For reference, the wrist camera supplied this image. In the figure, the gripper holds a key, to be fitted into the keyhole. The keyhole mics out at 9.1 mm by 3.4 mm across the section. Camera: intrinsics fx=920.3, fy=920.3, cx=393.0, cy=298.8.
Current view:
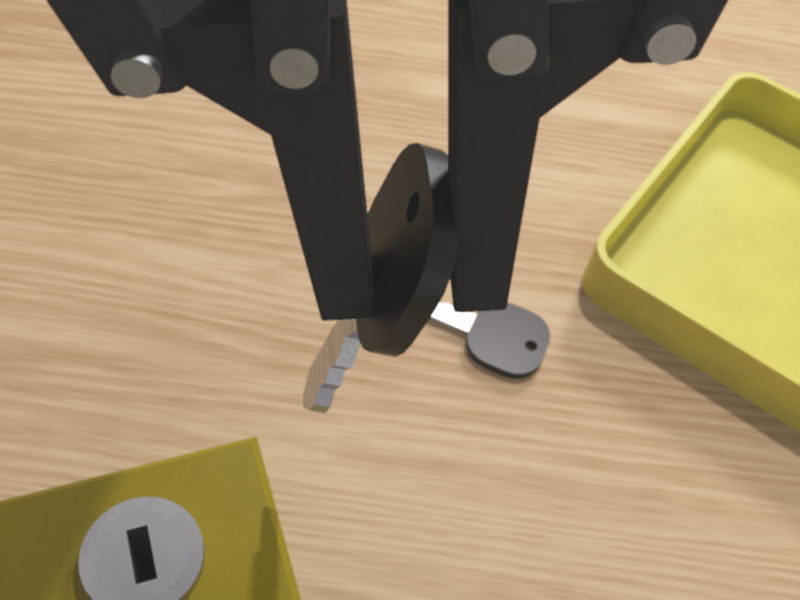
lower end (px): (310, 402)
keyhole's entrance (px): (141, 554)
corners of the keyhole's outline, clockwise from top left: (126, 530), (147, 524), (157, 578), (135, 584)
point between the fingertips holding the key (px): (411, 285)
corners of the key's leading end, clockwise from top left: (303, 394), (318, 397), (318, 410), (303, 407)
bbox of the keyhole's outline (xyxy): [126, 524, 157, 584]
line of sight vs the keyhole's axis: 21°
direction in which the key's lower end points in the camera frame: [-0.39, 0.62, 0.68]
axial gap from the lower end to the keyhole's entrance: 1.54 cm
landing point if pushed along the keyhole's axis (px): (309, 444)
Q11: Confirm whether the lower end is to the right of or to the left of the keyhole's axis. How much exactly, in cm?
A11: right, 2.95 cm
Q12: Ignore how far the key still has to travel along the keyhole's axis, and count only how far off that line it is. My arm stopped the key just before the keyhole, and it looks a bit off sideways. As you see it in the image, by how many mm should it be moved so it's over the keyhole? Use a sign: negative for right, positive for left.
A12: +29.5 mm
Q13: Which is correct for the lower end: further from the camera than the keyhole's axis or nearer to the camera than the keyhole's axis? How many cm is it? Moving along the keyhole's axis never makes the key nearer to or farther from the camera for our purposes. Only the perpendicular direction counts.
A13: further, 1.37 cm
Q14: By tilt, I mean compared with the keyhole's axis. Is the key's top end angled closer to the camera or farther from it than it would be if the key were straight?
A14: It's angled farther from the camera.
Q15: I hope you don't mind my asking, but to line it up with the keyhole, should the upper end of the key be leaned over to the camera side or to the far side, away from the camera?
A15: Camera side
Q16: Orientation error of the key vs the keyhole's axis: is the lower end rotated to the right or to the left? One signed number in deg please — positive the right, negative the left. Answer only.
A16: -19
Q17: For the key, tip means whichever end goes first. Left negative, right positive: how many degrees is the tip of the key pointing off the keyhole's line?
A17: -19°
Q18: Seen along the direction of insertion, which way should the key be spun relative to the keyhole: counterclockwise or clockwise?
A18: It should be spun counterclockwise.
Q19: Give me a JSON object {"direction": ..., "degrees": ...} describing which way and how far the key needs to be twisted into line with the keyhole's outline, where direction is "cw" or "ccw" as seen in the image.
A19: {"direction": "ccw", "degrees": 16}
